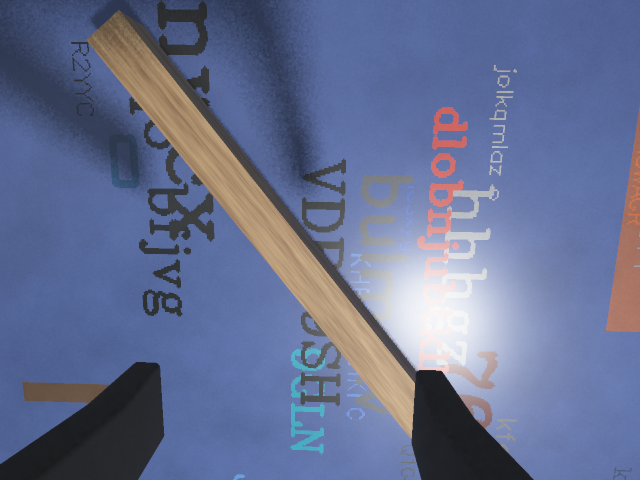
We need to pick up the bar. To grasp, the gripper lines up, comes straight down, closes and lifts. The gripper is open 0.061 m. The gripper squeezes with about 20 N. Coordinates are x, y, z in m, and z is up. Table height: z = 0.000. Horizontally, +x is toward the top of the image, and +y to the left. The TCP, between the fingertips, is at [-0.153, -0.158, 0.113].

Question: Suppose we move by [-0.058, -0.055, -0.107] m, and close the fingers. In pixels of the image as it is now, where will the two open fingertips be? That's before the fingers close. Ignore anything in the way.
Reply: [358, 391] and [482, 394]

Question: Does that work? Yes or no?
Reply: Yes

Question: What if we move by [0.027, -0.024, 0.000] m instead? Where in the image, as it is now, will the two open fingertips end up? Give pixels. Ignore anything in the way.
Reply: [258, 298] and [526, 304]

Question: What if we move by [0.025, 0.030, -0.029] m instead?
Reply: [92, 269] and [296, 274]

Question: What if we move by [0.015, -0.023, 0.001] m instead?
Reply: [255, 347] and [518, 354]

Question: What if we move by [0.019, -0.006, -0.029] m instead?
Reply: [212, 289] and [418, 294]
